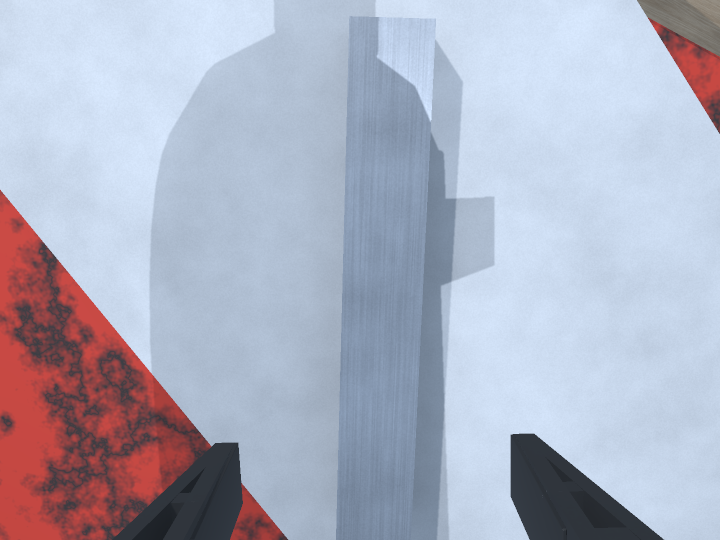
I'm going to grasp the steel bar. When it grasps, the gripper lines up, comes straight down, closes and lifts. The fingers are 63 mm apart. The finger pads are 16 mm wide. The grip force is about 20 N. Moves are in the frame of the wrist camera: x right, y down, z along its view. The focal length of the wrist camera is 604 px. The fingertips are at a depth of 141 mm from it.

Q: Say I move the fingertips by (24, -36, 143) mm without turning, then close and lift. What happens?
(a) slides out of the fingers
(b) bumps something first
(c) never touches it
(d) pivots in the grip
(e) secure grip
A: b

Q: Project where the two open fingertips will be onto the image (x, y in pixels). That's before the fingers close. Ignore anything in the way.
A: (351, 293) and (485, 289)
